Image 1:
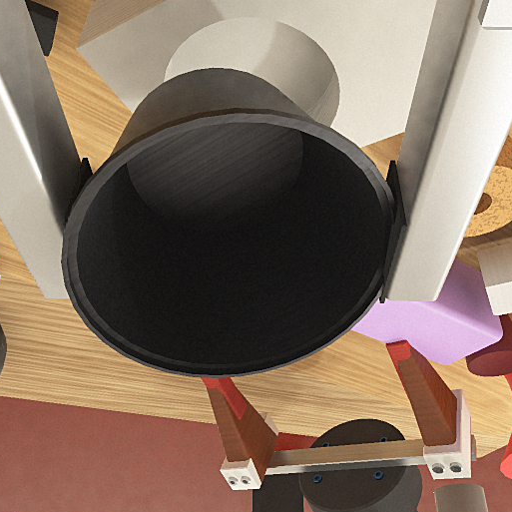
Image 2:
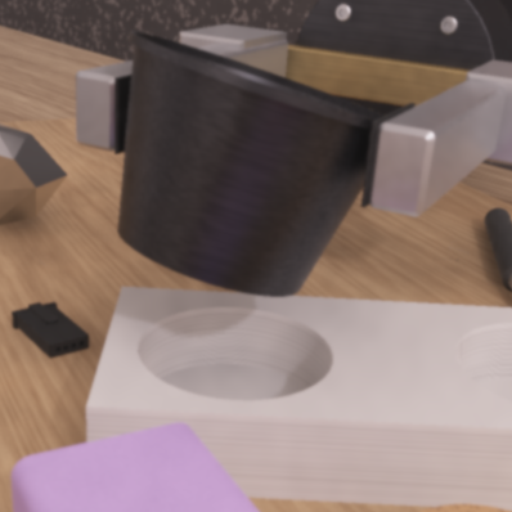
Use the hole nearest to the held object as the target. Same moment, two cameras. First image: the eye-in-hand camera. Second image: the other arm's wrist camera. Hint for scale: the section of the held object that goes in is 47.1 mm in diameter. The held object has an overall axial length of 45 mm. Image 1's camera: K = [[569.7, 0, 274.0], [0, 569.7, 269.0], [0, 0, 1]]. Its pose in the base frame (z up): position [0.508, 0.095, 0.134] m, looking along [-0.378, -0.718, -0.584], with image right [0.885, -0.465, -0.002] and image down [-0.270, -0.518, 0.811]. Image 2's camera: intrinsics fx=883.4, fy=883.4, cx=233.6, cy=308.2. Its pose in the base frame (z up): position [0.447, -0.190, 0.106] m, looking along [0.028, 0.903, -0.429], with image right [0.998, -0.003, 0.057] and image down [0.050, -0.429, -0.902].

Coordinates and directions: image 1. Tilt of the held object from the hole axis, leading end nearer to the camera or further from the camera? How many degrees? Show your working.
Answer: Leading end at [216, 158]
30 mm back along its center line: [230, 226]
If it were straight, that would be at [208, 250]
The difference has a component of 20.6 px nearer to the camera
At about 2.81 px/mm, that's 20.6 / 2.81 = 7.3 mm
Its back end leans asin(7.3 / 30) = 14° that way, so its leading end points further from the camera
Answer: further, 14 deg

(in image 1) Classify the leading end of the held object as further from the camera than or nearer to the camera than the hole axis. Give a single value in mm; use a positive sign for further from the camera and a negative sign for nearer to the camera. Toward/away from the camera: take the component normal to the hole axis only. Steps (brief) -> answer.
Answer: Image 1: leading end at [216, 158], hole at [252, 99]
Image 2: leading end at [210, 256], hole at [235, 349]
Let g be the gap along the axis, d the offset away from image 1's camera, and s the offset to the right in image 1
s ≈ -8.5 mm
In image 1 it looks 14.8 mm out along the axis: 0.61 g + 0.79 d + 0.03 s = 14.8
In image 2 it looks 22.3 mm out along the axis: 0.88 g - 0.4 d - 0.25 s = 22.3
Solving: g = 23.4 mm, d = 1.0 mm
Answer: 1.0
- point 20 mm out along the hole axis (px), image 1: [250, 148]
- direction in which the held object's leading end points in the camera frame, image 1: [-0.17, -0.64, 0.74]
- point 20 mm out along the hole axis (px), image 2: [240, 276]
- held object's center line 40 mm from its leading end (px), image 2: [263, 97]
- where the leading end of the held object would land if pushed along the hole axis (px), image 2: [206, 340]
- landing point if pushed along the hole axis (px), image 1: [221, 100]

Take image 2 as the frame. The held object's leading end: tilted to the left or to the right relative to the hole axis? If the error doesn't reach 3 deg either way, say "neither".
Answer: left

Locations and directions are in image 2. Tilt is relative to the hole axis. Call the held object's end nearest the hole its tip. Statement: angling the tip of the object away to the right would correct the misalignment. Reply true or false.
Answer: true

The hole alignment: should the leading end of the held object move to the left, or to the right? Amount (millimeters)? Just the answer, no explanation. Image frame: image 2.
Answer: right, 7.7 mm
